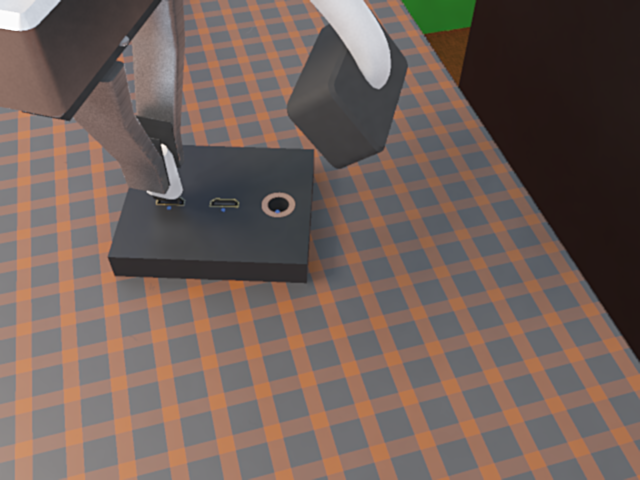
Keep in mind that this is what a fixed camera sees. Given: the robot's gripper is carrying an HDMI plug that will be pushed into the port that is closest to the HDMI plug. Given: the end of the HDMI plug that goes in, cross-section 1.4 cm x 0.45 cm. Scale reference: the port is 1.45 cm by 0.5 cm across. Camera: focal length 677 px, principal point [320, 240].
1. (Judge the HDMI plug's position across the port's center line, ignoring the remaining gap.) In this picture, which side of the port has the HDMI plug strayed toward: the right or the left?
It has strayed toward the left.
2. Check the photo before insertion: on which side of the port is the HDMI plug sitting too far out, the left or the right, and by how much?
The left, 1.4 mm
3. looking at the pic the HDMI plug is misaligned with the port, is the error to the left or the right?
to the left
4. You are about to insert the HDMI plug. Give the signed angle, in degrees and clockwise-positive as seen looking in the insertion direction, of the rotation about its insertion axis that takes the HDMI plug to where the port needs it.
-12°
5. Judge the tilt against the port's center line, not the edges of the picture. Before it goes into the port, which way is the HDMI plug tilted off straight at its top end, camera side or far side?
Camera side
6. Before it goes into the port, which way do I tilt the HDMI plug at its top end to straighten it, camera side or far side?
Far side
